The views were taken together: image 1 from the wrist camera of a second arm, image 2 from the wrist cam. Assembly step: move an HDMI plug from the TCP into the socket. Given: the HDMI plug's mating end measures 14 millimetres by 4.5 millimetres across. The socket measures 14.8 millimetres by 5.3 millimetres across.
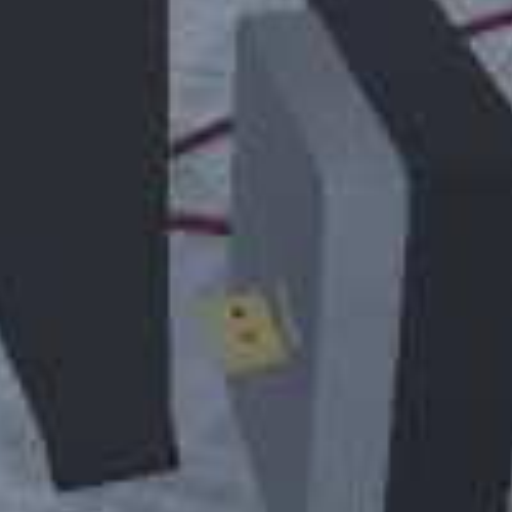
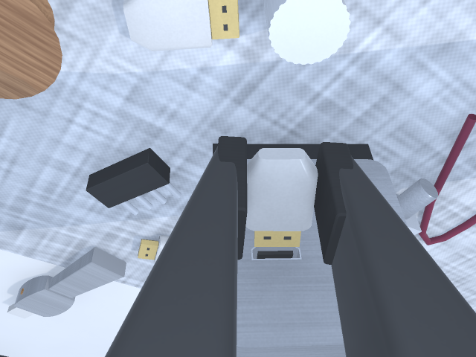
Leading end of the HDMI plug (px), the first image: (274, 329)
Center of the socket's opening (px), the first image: (288, 316)
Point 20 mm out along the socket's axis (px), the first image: (150, 326)
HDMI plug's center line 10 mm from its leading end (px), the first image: (206, 346)
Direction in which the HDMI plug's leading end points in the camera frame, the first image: [0.97, -0.24, 0.04]
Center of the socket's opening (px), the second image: (275, 251)
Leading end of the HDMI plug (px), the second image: (276, 242)
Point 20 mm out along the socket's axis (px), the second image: (283, 213)
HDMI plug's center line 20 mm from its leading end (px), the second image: (279, 194)
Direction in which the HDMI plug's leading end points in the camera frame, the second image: [0.01, 0.77, 0.63]
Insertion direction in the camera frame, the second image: [-0.05, 0.66, 0.75]
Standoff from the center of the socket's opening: 2 mm
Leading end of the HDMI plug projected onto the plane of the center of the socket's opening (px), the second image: (275, 245)
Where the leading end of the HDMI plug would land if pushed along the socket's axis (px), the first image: (287, 328)
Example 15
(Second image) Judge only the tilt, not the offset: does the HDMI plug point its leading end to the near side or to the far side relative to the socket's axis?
Near side
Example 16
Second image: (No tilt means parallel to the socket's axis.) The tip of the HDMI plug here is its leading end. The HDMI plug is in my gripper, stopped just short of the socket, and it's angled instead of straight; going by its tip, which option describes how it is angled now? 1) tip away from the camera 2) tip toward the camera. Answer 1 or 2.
2
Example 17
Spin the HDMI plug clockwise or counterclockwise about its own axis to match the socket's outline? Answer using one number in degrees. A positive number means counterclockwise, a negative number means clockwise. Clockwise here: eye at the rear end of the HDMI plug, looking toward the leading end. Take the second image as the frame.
4
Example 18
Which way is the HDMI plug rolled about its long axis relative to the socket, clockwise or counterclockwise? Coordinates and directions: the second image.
Clockwise
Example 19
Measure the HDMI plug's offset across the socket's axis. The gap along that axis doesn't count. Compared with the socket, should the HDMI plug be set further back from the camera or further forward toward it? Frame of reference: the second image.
Further forward
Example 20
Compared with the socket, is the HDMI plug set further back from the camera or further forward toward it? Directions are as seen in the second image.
Further back
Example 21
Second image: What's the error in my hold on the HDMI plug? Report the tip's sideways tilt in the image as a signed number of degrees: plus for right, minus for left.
5°
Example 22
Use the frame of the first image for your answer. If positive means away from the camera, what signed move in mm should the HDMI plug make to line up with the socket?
-1 mm
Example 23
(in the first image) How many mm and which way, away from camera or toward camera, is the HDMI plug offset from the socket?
1 mm away from the camera.
